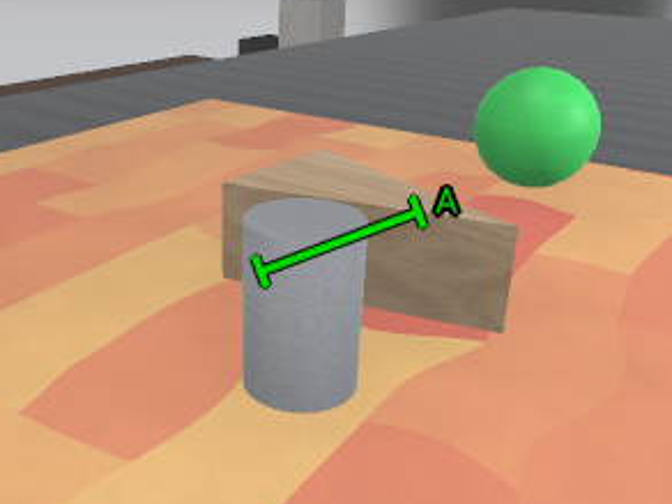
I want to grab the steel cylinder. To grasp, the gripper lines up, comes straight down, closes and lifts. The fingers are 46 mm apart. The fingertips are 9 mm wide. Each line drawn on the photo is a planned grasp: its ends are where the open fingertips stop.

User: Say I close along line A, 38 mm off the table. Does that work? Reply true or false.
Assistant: false
